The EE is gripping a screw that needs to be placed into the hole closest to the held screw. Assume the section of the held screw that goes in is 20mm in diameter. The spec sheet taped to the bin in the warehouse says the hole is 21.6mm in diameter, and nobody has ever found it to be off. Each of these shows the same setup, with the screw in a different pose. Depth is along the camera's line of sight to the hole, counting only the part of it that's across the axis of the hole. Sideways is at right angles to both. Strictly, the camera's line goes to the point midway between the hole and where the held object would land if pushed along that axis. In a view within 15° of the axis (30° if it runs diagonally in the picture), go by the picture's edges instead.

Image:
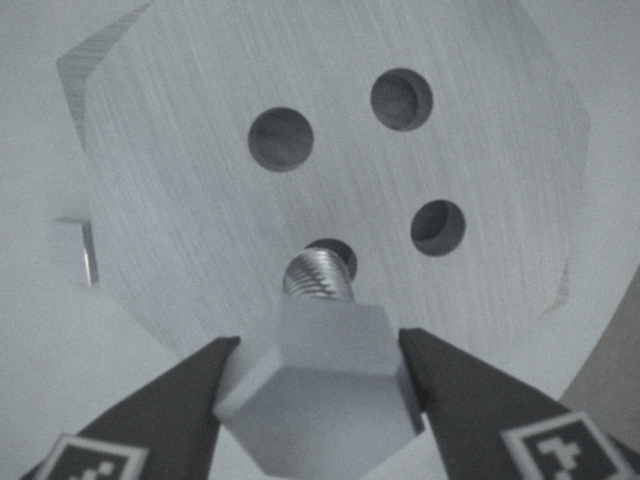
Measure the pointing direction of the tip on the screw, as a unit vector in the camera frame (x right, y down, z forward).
[-0.03, -0.31, 0.95]

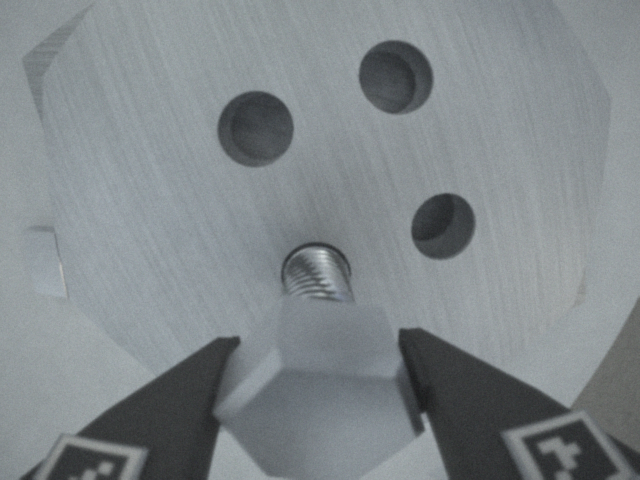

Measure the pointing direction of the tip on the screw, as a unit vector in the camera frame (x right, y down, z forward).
[-0.03, -0.33, 0.94]

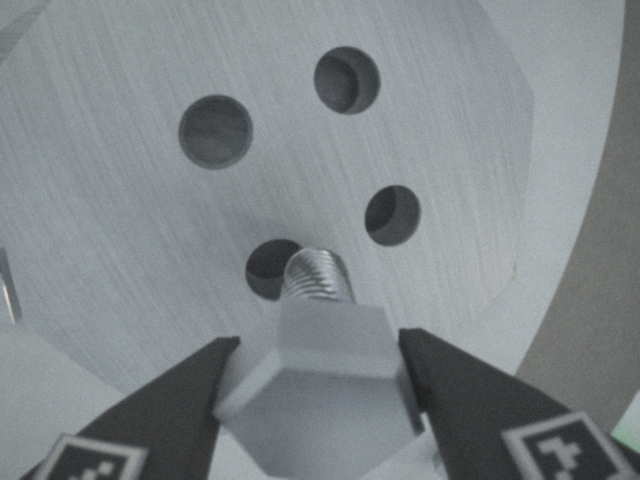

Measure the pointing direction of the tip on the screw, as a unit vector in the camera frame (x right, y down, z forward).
[-0.03, -0.33, 0.94]
